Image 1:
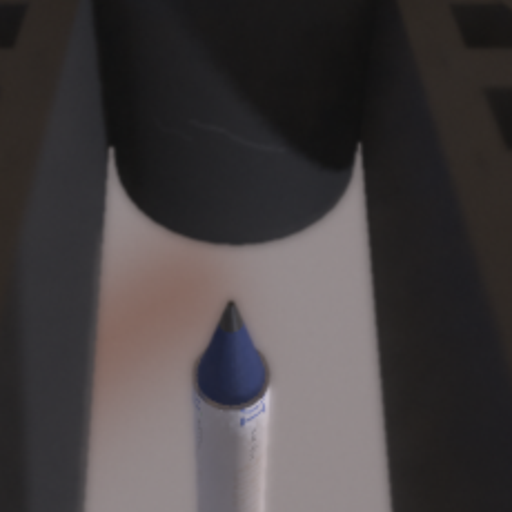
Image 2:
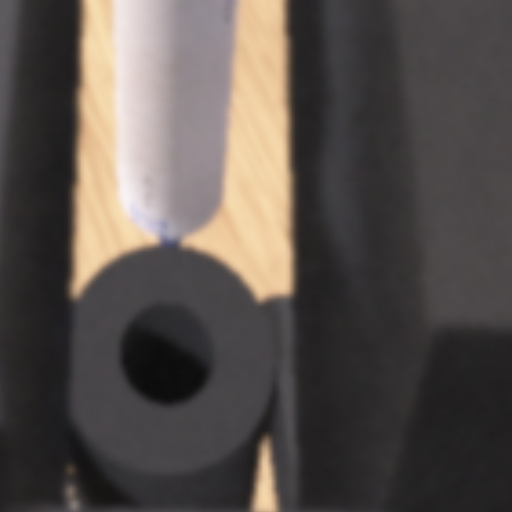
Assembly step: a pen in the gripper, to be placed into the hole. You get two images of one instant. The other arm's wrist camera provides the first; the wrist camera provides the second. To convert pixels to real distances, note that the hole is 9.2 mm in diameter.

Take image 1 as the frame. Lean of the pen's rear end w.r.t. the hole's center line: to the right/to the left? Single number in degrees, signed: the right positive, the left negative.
0
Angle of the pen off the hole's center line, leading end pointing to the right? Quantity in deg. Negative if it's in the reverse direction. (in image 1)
0
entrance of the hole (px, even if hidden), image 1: (234, 148)
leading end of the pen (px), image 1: (231, 302)
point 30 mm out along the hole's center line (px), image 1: (232, 347)
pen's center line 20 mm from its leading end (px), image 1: (230, 409)
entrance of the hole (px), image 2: (167, 353)
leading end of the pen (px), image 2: (170, 246)
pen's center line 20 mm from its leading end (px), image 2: (172, 146)
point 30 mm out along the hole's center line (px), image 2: (170, 221)
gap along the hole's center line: 2.3 cm
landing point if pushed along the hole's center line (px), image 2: (168, 345)
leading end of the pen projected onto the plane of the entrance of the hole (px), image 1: (232, 142)
